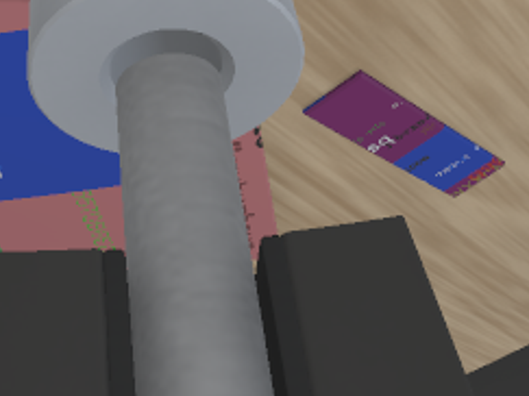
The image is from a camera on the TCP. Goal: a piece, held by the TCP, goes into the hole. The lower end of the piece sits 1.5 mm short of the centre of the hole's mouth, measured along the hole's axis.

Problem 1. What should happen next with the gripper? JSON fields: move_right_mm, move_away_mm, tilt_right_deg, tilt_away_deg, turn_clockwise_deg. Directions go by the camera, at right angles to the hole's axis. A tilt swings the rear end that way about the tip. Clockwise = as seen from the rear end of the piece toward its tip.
{"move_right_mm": 0.0, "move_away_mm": 0.0, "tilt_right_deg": 0, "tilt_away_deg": -2, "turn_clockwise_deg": 0}
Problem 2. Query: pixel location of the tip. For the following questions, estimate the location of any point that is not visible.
(168, 87)
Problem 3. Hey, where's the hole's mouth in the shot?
(167, 76)
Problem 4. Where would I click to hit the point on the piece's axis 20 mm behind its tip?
(190, 272)
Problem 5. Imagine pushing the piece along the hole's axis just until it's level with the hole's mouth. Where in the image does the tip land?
(167, 76)
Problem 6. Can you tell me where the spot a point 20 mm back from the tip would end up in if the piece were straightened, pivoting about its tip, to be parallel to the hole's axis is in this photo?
(189, 269)
